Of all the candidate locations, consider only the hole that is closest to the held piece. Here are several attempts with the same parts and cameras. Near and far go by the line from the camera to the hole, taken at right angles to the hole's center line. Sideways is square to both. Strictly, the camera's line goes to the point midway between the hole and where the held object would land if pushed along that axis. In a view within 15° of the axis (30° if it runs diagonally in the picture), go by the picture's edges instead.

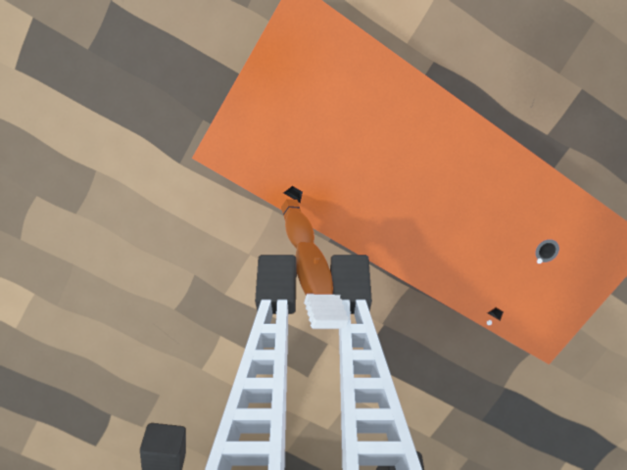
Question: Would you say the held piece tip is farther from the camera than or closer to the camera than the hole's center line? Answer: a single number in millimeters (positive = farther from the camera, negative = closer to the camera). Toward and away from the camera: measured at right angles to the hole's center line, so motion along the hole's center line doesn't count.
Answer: 1

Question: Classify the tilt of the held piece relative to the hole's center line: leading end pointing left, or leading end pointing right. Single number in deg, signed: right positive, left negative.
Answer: -4.4

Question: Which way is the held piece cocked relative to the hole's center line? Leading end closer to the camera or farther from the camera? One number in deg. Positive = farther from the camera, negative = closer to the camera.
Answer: -18.5
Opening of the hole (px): (294, 193)
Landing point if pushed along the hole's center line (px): (289, 197)
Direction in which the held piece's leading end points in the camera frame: [-0.22, -0.59, 0.78]
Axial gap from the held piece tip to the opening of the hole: 7 mm

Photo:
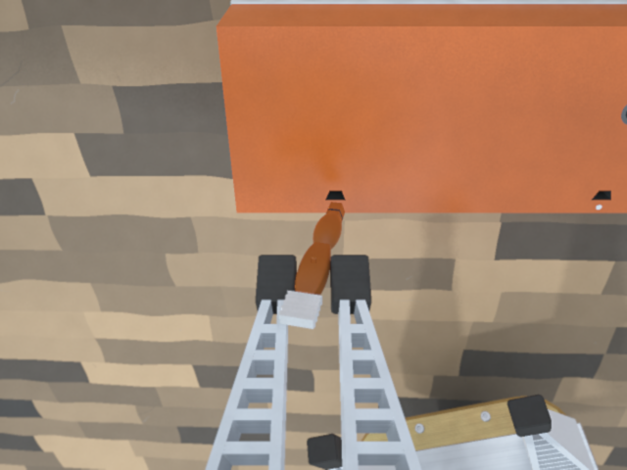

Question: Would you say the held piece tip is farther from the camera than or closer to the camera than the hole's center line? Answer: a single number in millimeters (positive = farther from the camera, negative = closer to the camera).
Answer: -1

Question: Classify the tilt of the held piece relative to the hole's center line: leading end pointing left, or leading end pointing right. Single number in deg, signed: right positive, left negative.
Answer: 12.4

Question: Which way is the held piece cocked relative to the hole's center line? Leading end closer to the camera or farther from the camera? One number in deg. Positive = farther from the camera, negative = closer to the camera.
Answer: 1.6
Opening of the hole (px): (335, 195)
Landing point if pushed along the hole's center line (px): (335, 192)
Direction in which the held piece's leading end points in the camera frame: [0.22, -0.56, 0.80]
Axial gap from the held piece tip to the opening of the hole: 10 mm

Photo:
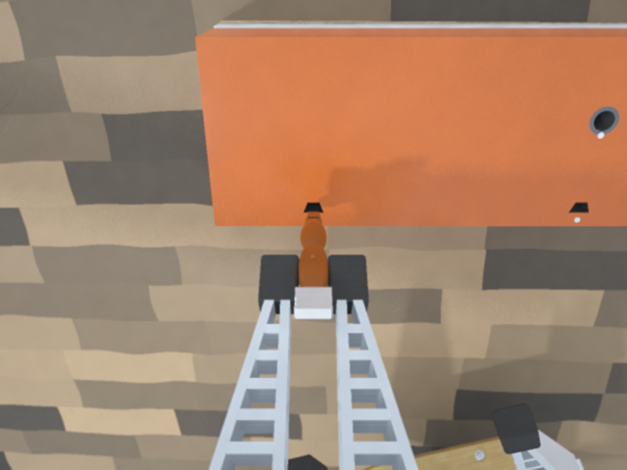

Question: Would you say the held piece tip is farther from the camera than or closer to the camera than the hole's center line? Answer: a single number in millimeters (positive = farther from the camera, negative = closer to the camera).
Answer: 0

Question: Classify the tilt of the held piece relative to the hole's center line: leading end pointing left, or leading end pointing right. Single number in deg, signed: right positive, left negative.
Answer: 0.0

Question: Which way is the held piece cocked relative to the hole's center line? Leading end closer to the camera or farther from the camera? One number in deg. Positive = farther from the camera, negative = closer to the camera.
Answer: 0.0
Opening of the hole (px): (313, 207)
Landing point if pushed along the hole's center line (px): (313, 207)
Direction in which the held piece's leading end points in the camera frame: [0.00, -0.46, 0.89]
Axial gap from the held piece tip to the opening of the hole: 7 mm

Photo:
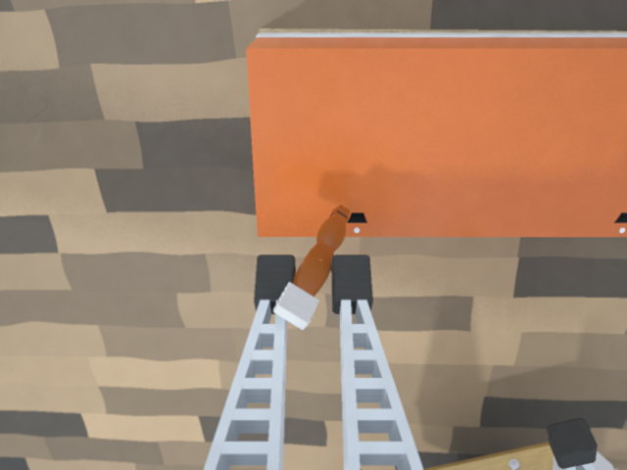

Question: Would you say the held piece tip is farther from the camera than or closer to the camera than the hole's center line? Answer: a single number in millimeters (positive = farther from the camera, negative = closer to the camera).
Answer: -7

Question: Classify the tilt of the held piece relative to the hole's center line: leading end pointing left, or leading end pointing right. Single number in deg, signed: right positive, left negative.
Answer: 17.0

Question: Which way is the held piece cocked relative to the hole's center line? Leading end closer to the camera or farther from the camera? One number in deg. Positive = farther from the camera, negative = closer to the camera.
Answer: -1.9
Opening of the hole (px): (357, 218)
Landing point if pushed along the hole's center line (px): (342, 203)
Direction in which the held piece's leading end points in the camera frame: [0.28, -0.52, 0.81]
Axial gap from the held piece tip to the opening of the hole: 6 mm

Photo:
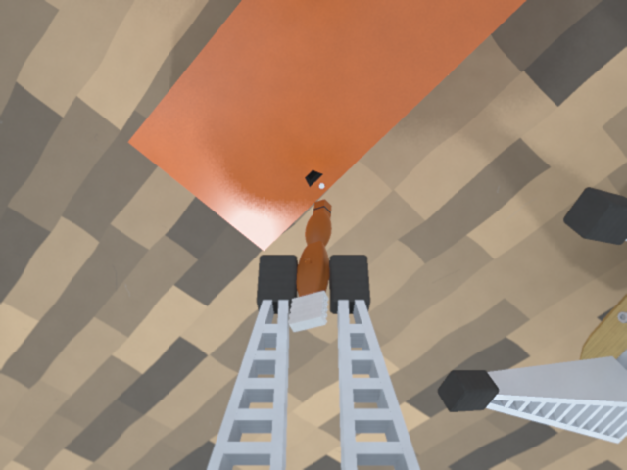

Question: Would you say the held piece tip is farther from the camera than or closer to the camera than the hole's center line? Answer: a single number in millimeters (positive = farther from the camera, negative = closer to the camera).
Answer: 3

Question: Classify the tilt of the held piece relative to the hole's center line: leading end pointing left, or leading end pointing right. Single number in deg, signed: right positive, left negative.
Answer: 4.6

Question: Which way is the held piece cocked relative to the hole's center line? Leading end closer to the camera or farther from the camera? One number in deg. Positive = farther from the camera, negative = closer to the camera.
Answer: -8.5
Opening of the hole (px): (312, 177)
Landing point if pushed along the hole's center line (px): (320, 184)
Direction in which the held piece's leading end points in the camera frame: [0.08, -0.59, 0.80]
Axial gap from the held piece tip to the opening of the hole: 18 mm

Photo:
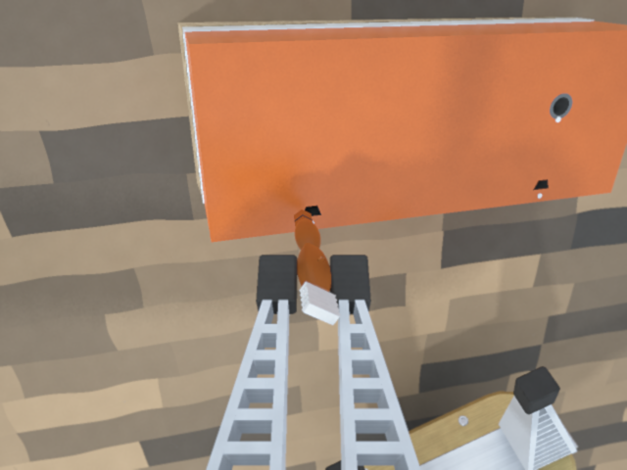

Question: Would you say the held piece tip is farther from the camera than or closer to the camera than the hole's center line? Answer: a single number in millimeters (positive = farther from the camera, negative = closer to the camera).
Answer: -3

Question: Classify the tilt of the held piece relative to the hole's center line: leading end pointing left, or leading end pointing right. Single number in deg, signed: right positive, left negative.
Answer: 8.4

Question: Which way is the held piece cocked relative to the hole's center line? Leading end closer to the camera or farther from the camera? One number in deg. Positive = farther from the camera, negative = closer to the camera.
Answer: 4.6
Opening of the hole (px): (311, 211)
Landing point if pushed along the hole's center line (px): (300, 209)
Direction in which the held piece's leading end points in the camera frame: [-0.10, -0.47, 0.88]
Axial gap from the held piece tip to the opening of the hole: 5 mm

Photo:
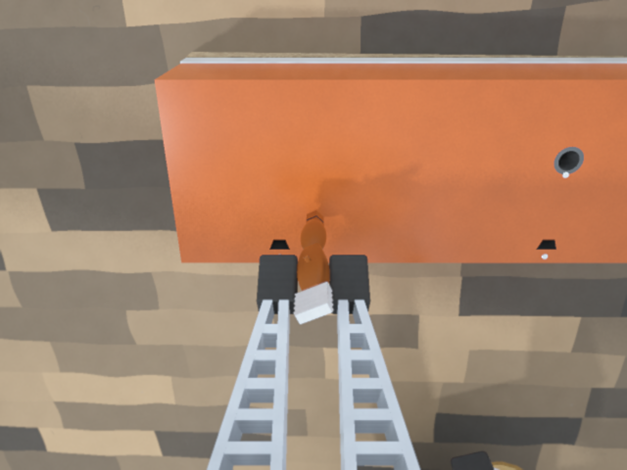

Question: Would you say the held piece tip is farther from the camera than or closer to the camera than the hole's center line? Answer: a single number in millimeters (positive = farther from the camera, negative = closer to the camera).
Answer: -13

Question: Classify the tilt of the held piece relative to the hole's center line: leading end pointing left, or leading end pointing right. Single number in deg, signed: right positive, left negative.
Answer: 0.0

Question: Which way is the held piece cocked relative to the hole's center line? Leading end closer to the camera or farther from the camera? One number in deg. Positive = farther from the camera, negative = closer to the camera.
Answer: 0.0
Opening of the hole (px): (279, 244)
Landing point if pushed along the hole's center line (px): (313, 215)
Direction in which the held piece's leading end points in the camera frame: [0.00, -0.46, 0.89]
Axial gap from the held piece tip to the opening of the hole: 0 mm

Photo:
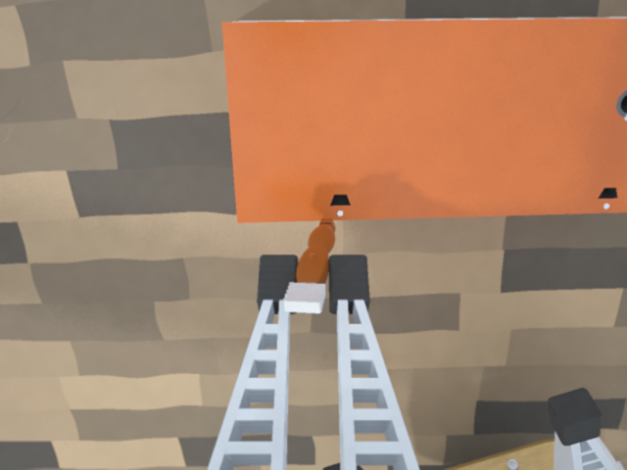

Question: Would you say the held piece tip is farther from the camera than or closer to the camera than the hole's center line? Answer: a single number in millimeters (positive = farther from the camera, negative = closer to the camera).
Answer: 6

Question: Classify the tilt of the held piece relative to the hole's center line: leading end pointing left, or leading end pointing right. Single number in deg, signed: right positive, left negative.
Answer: 10.2
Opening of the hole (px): (340, 200)
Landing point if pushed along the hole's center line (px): (326, 219)
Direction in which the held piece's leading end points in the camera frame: [0.13, -0.39, 0.91]
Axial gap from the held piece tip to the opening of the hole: 3 mm
